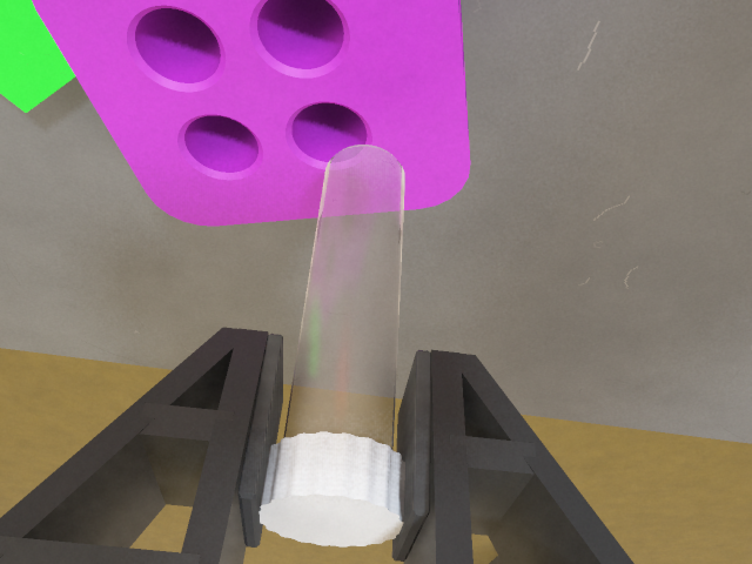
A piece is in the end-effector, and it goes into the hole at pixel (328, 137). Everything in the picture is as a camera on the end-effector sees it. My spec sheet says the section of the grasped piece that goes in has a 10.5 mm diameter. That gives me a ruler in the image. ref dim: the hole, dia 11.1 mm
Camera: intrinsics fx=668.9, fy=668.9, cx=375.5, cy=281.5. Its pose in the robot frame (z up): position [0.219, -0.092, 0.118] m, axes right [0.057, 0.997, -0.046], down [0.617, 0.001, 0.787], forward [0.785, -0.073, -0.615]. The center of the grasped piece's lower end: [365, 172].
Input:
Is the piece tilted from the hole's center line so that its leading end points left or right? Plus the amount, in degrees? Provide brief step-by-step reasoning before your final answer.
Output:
Leading end at [365, 172]
30 mm back along its center line: [345, 368]
If it were straight, that would be at [349, 371]
The difference has a component of 3.9 px left
At about 9.66 px/mm, that's 3.9 / 9.66 = 0.4 mm
Its rear end leans asin(0.4 / 30) = 1° that way, so its leading end points right
So: right, 1°

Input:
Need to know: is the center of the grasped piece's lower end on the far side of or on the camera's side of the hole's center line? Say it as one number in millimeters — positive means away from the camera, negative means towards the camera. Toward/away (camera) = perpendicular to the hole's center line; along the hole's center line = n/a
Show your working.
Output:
Leading end at [365, 172], hole at [328, 137]
Gap along the axis ≈ 10.8 mm
Pushed straight in, it lands at [369, 120]
Its miss has a component of 22.4 px towards the camera
Scale that way ≈ 5.52 px/mm
Offset = 22.4 / 5.52 = 4.1 mm
So: -4.1

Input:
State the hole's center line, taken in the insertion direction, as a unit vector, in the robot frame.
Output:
[0.00, 0.00, -1.00]

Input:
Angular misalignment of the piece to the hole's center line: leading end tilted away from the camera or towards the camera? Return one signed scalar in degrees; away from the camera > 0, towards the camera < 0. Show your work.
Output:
If it were straight, the piece would be seen about 43° from end-on
It's seen about 42° from end-on
Its rear end leans 43 - 42 = 1° towards the camera, so its leading end points away from the camera
So: +1

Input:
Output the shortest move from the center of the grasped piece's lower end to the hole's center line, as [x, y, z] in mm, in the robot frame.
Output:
[3.0, -6.2, 0.0]

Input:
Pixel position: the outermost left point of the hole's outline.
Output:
[291, 133]

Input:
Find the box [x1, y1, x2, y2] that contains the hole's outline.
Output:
[291, 106, 366, 166]

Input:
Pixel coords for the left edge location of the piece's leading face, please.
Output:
[329, 168]

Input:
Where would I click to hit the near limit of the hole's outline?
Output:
[331, 107]

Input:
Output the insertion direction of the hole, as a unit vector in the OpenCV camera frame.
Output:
[0.05, -0.79, 0.61]

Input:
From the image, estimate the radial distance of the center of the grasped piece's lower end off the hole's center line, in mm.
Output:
6.9 mm
